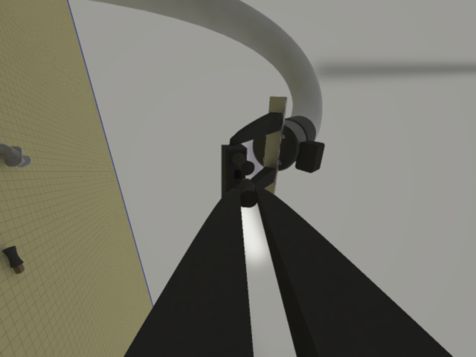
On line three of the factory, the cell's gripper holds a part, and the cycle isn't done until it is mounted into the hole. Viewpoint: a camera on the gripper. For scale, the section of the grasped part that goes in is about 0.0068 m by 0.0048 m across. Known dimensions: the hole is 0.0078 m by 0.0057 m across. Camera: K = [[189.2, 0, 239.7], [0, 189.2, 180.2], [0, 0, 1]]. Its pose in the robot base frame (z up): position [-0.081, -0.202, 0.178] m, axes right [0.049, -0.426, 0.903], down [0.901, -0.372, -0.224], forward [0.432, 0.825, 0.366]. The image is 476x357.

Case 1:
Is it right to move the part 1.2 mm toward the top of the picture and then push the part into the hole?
Not yet. That move goes the wrong way. Swing the part's back end 16° to the right and 8° toward the bottom of the picture, pivoting on its tip. Move the part 1.2 mm toward the bottom of the picture. Then push it straight in.
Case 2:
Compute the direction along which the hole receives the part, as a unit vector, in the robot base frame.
[0.00, 0.99, 0.13]
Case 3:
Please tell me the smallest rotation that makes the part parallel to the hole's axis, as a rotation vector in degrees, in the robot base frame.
[-16, -1, 9]
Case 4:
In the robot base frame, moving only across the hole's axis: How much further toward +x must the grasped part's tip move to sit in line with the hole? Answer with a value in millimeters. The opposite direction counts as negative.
+1.2
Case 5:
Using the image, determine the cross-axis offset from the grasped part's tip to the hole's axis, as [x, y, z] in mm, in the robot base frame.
[1.2, 0.0, -0.1]
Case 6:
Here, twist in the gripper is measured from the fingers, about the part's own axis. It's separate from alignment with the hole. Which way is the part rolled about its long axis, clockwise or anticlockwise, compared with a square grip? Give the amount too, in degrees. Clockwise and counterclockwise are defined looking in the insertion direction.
Unclear from this view: somewhere between 5° clockwise and 25° anticlockwise. I'd look again from closer, or from another side.
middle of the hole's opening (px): [237, 174]
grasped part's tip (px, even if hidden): [245, 182]
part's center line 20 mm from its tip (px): [247, 192]
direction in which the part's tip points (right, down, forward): [-0.03, -0.28, 0.96]
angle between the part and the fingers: 0°
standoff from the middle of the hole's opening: 18.9 mm
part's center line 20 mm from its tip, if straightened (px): [256, 195]
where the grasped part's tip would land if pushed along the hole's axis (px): [237, 172]
